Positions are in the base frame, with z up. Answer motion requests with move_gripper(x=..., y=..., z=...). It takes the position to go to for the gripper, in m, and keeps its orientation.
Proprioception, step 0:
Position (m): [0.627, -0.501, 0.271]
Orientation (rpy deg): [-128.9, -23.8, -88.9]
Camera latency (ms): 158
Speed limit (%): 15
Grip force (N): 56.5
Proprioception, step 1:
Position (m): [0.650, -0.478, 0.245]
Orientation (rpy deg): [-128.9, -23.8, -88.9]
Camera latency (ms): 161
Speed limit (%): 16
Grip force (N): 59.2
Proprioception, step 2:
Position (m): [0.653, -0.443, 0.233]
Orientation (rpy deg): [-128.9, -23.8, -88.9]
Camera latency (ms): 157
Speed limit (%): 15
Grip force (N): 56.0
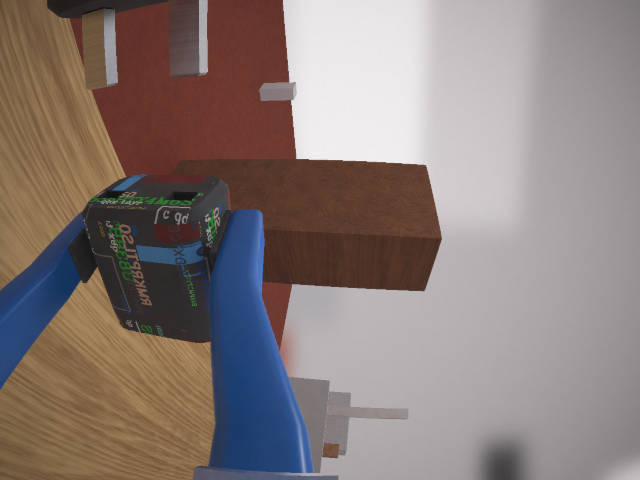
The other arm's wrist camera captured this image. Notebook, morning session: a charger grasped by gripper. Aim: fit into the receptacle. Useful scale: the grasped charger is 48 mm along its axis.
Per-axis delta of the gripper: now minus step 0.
[0.026, 0.058, -0.038]

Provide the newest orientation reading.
[-128.9, -23.8, -88.9]

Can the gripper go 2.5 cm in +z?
move_gripper(x=0.653, y=-0.443, z=0.258)
